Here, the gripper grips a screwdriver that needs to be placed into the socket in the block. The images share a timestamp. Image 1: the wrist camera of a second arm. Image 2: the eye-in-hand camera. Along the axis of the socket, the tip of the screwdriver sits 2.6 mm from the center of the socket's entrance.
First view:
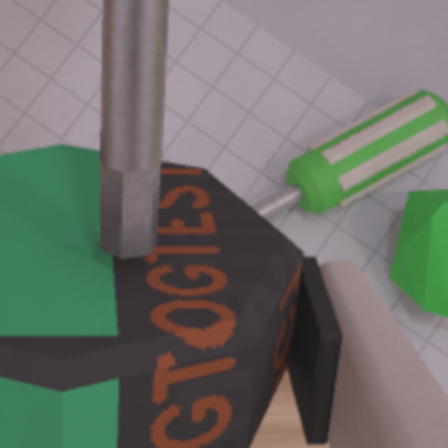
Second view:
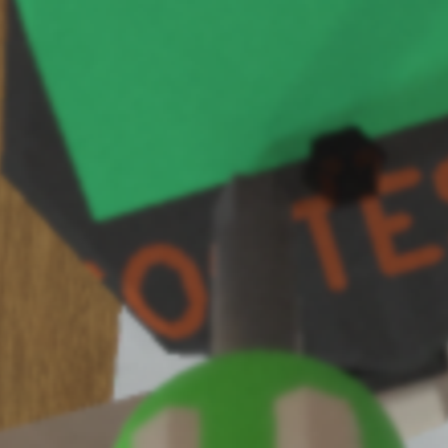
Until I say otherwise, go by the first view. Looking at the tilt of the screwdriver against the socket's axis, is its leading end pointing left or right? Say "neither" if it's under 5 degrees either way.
neither

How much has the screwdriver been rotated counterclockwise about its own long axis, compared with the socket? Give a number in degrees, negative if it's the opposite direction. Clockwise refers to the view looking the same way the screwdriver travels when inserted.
-16

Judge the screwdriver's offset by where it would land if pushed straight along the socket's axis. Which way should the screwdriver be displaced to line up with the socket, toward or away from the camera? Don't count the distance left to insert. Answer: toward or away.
away

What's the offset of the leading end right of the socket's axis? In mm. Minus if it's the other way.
0.2
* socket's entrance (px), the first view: (126, 235)
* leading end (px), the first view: (128, 247)
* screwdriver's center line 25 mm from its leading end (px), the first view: (135, 11)
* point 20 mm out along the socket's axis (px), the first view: (132, 60)
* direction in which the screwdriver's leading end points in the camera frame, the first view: [0.00, 0.85, 0.53]
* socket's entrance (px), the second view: (346, 167)
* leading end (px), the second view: (253, 203)
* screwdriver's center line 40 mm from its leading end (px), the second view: (258, 418)
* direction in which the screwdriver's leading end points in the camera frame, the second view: [-0.02, -0.55, 0.83]
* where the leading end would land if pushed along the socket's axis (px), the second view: (253, 191)
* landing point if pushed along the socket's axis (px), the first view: (127, 269)
